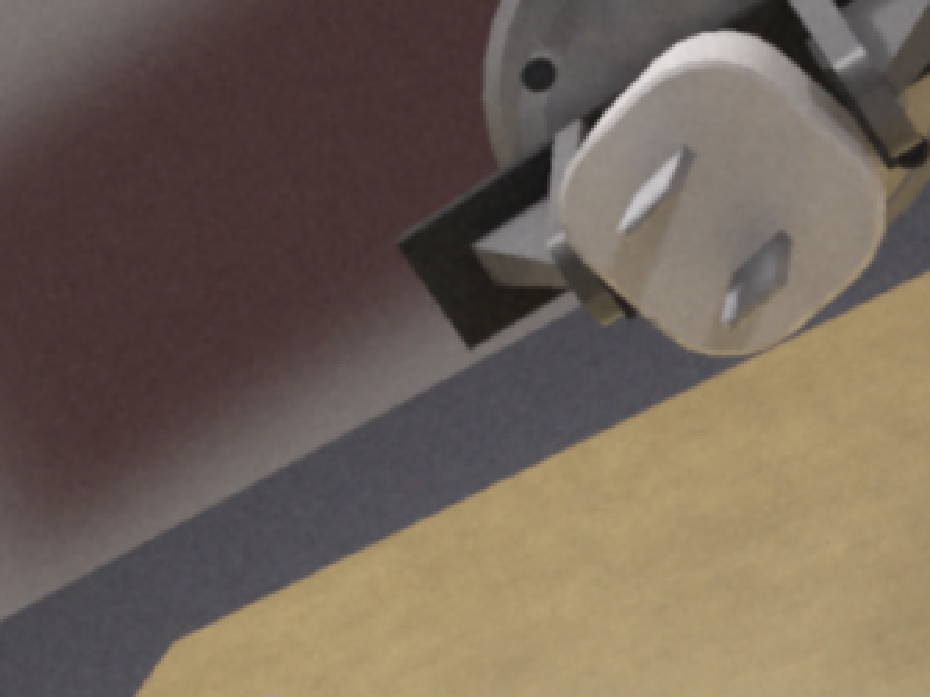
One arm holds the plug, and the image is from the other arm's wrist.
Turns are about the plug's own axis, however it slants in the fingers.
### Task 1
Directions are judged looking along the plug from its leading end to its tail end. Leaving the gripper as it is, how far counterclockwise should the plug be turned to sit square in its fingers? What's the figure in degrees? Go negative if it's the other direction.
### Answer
-14
